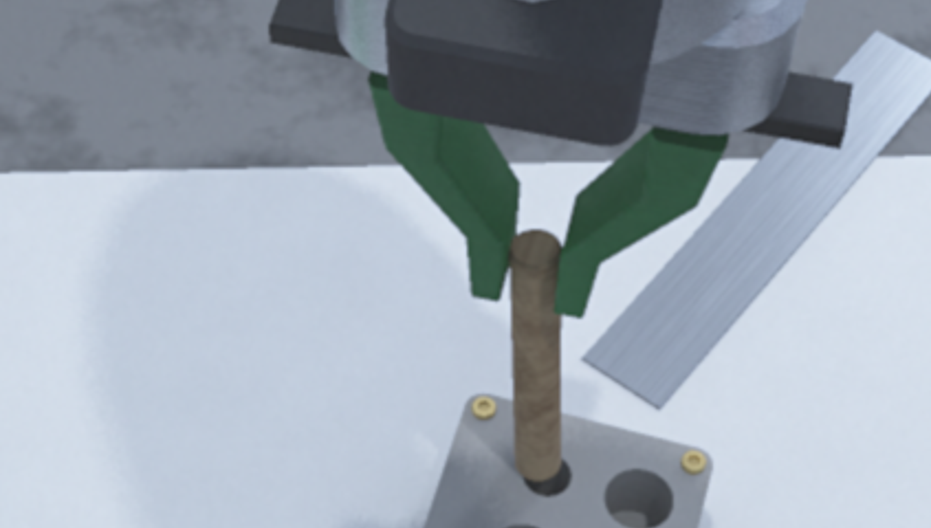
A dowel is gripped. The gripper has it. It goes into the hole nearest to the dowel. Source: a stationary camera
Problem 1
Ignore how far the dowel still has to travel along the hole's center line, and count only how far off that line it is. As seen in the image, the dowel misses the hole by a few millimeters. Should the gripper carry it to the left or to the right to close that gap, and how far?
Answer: To the right, 2.9 mm
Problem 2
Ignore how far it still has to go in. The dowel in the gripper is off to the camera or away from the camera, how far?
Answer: Away from the camera, 2.9 mm.
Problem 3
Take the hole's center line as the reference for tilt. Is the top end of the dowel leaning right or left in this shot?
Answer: Left.
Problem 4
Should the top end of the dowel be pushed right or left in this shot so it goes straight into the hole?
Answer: Right.
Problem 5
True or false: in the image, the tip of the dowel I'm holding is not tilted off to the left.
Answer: True
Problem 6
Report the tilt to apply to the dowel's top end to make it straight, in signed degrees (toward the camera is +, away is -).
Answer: +4°
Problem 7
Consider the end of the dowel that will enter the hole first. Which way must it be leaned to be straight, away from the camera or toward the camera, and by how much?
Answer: Away from the camera, 4°
